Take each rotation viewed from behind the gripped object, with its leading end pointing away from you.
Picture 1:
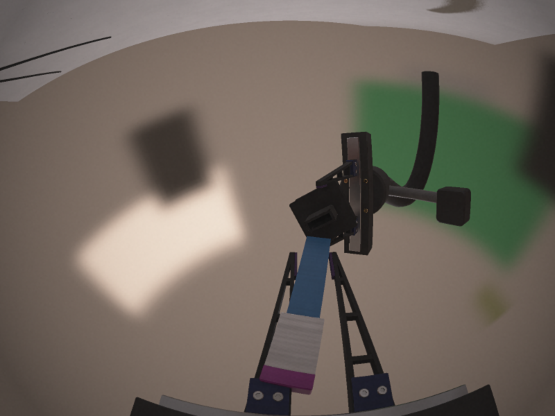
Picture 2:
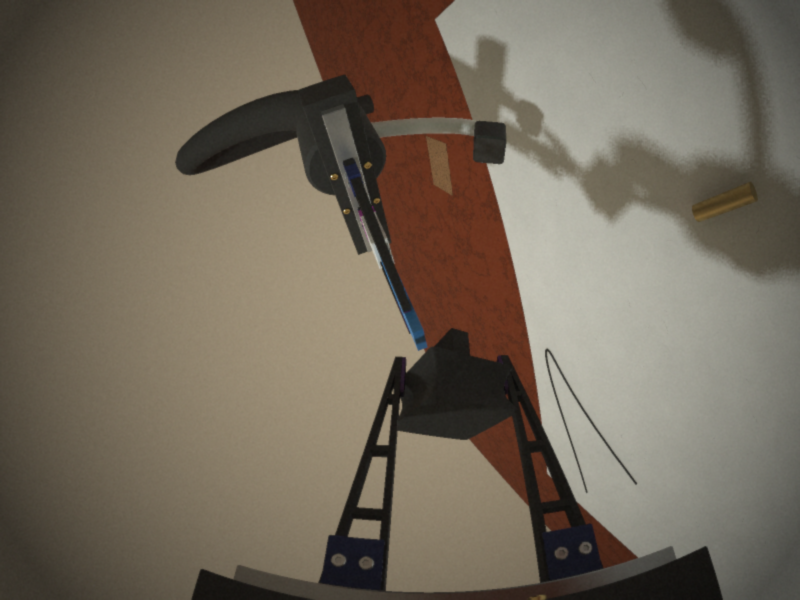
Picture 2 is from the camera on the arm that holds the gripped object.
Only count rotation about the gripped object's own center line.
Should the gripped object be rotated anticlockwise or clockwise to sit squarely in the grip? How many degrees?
26° anticlockwise

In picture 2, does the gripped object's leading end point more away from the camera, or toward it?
Away

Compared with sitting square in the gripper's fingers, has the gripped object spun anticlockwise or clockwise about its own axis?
Clockwise
